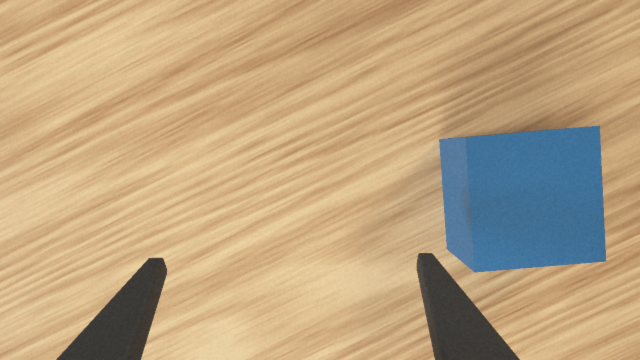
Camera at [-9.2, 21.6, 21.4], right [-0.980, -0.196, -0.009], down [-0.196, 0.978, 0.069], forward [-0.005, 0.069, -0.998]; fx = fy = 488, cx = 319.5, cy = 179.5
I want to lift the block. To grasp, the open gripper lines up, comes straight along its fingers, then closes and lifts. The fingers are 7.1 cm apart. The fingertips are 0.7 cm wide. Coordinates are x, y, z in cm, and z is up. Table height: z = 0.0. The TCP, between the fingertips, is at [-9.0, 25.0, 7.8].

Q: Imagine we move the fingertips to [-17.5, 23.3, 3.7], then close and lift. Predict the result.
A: It's held firmly, and lifts cleanly.

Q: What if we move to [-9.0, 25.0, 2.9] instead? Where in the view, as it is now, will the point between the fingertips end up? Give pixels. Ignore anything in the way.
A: [300, 231]
